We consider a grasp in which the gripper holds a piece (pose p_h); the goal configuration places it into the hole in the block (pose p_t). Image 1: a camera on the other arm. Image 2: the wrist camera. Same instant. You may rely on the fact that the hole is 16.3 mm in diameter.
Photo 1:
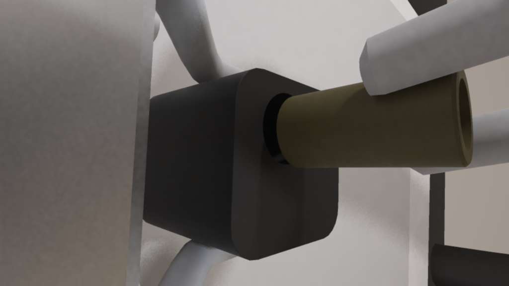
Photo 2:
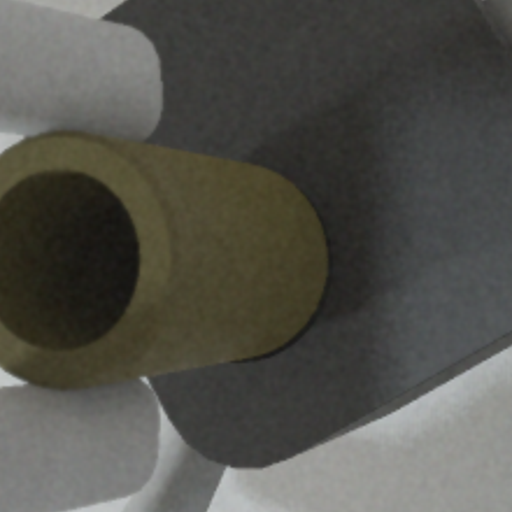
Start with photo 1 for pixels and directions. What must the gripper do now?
Swing the piece's tail end 2° down in the image, pivoting on its tip. Shift the piece 0.9 mm up in the image. Then guide it straight in.
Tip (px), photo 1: (299, 131)
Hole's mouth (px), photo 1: (286, 128)
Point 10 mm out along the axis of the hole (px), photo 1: (326, 126)
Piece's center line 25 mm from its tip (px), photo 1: (429, 118)
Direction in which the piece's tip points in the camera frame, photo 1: [-0.73, 0.06, 0.68]
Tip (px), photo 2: (233, 260)
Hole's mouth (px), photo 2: (236, 263)
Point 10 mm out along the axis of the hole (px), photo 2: (195, 262)
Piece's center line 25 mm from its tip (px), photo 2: (92, 259)
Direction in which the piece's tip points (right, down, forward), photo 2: [0.39, 0.05, 0.92]
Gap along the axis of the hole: 3.6 mm
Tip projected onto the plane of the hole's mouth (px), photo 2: (247, 260)
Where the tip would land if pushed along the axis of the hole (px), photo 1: (286, 132)
